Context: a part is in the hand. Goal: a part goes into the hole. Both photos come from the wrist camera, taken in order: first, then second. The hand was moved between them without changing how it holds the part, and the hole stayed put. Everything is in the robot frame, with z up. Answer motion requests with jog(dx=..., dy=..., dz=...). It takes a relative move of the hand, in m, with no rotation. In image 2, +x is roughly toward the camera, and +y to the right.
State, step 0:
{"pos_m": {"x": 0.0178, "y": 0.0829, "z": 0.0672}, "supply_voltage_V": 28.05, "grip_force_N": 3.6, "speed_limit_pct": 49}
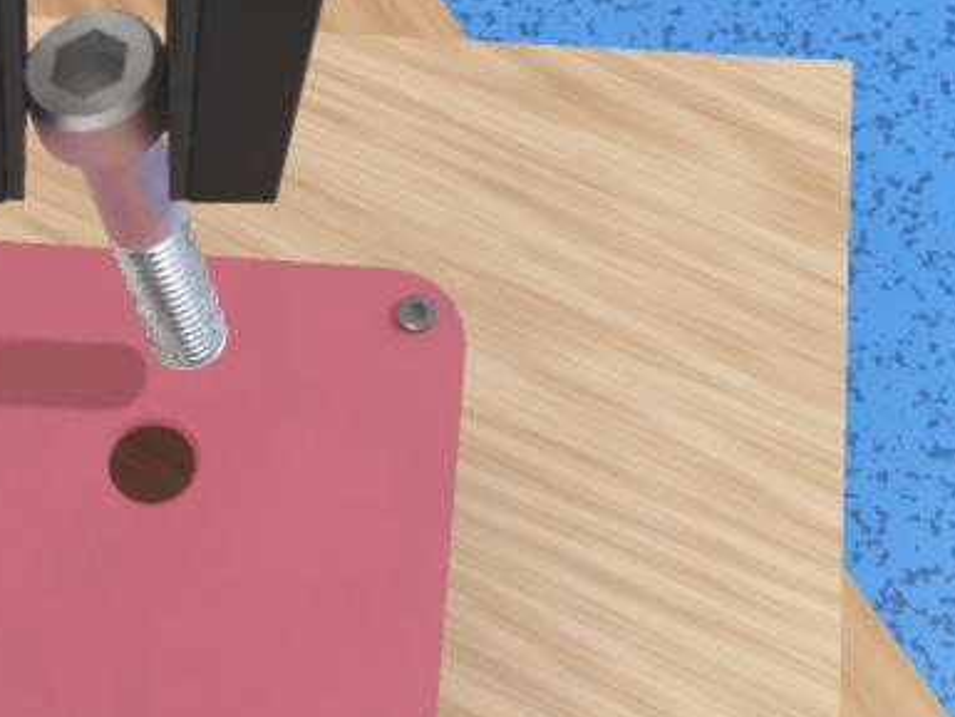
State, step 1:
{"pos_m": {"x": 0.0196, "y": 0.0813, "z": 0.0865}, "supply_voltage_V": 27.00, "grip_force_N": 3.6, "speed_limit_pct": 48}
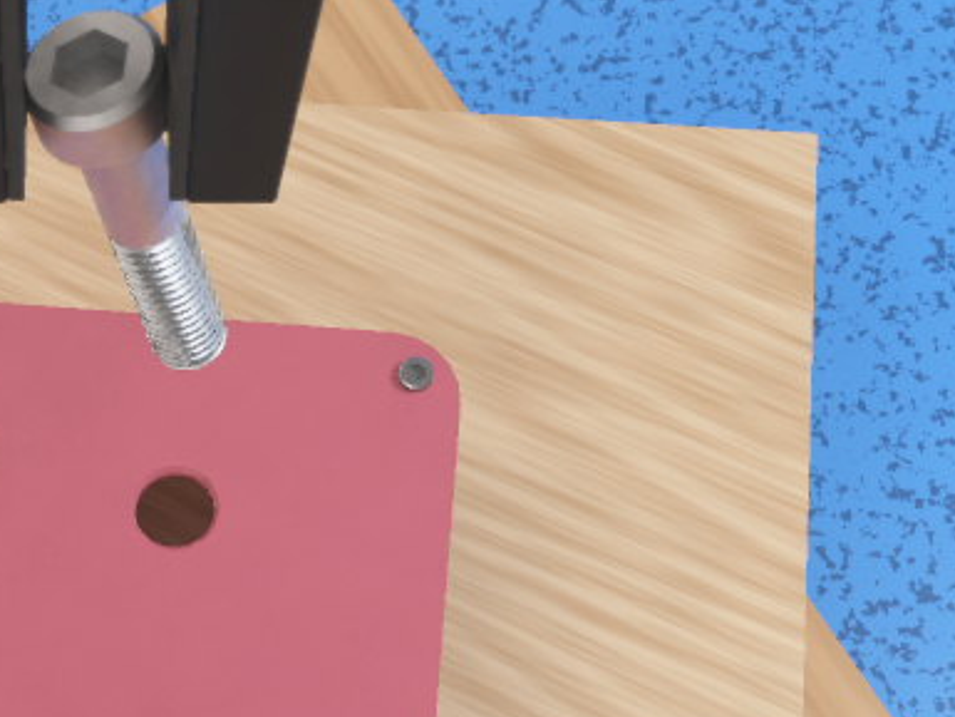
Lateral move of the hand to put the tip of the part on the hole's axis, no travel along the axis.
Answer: jog(dx=0.0083, dy=-0.0026, dz=0.0000)
